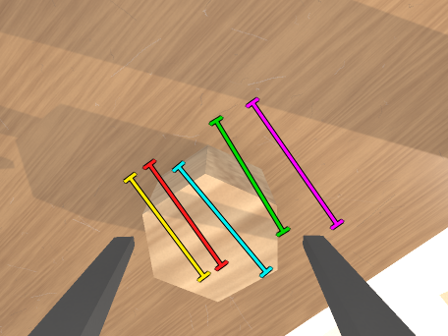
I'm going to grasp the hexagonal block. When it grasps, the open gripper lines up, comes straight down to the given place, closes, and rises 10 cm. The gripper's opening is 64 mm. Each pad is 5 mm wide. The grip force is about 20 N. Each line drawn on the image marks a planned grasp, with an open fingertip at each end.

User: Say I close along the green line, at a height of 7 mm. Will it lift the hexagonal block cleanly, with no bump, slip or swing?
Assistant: No.
